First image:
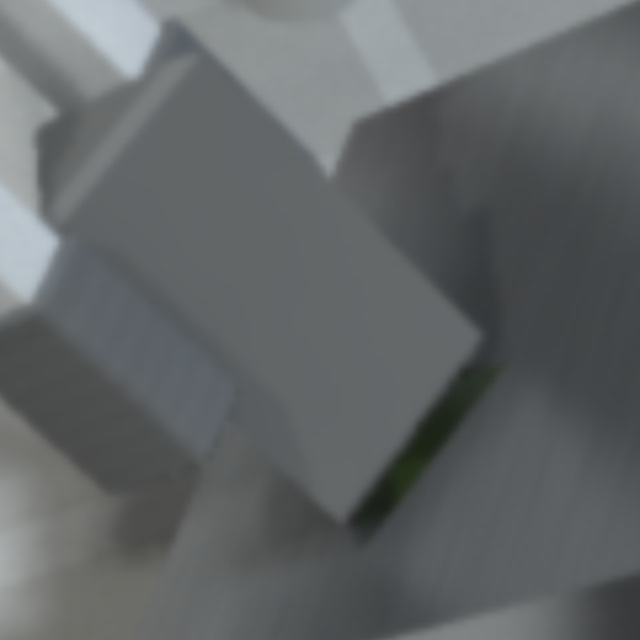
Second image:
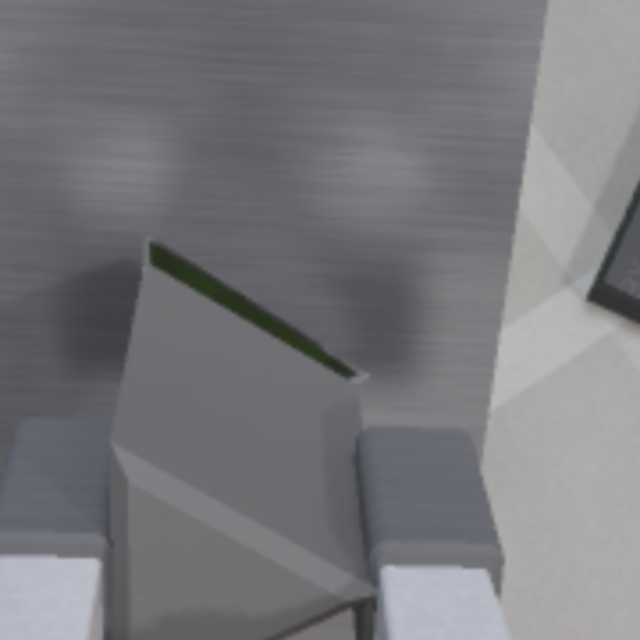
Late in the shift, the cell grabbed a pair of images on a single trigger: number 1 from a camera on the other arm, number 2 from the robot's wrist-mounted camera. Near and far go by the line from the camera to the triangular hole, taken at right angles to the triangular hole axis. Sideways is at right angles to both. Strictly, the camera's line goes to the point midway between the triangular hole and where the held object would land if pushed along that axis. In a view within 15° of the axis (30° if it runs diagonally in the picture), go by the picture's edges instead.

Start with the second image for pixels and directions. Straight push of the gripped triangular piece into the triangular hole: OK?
Not yet. Roll the gripped triangular piece 2° clockwise, as seen from its tail end. Then guide it straight in.
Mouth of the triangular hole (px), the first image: (400, 439)
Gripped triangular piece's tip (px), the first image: (387, 427)
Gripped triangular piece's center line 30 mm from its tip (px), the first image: (147, 196)
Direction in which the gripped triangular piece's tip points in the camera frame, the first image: [0.63, 0.64, 0.45]
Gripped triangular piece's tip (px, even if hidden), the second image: (216, 376)
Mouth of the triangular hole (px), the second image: (217, 368)
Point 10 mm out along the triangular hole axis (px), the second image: (214, 414)
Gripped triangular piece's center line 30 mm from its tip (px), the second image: (205, 542)
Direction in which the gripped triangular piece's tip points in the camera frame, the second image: [0.03, -0.50, 0.87]
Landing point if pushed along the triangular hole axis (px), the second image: (217, 369)
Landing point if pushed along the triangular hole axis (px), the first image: (399, 439)
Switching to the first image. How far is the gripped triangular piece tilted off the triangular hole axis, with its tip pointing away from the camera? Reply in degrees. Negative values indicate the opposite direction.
0
